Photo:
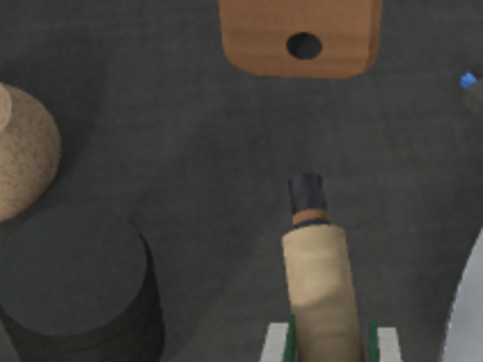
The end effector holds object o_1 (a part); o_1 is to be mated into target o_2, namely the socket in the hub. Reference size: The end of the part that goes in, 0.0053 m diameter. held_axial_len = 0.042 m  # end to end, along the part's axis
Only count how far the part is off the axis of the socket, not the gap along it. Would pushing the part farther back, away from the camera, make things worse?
Yes
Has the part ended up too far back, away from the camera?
Yes
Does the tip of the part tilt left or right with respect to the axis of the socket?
Left
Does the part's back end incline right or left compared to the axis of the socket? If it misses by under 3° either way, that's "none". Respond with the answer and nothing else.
Right
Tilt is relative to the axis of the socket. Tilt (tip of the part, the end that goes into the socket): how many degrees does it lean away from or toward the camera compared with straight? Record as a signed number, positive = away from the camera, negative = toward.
-17°
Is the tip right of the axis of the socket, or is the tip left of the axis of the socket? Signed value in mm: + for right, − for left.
+2
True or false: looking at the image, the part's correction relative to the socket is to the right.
False
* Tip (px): (305, 179)
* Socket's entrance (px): (304, 46)
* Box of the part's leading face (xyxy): [288, 172, 321, 185]
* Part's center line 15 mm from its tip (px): (318, 272)
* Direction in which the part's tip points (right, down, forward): [-0.14, -0.90, 0.41]
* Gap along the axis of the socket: 17 mm
